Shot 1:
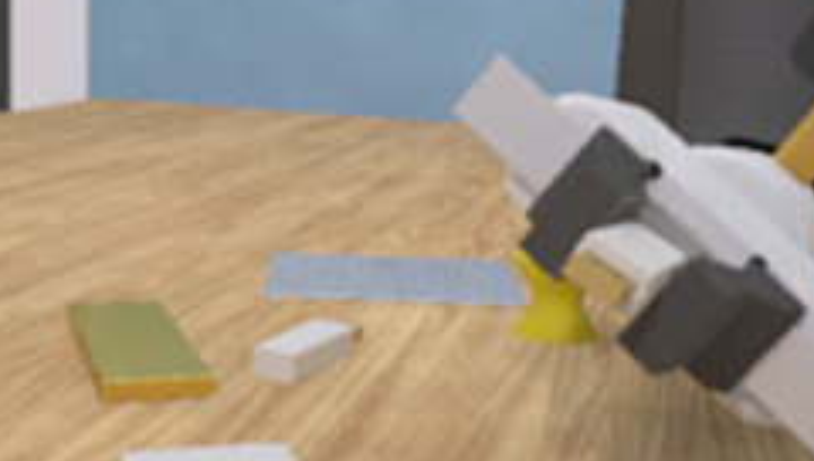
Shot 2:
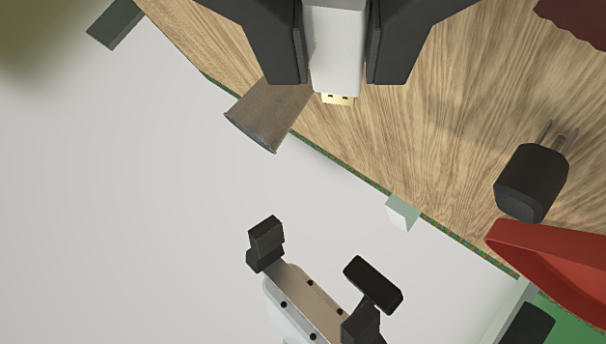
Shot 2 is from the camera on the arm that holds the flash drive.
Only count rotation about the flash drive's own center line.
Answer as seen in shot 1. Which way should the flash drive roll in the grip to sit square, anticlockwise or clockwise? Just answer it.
clockwise
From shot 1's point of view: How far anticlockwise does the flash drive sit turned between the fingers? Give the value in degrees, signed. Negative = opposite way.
9
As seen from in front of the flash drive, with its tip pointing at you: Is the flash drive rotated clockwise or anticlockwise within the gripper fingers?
anticlockwise
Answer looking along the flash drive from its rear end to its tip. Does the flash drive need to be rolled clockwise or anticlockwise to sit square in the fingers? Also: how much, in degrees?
anticlockwise, 9°
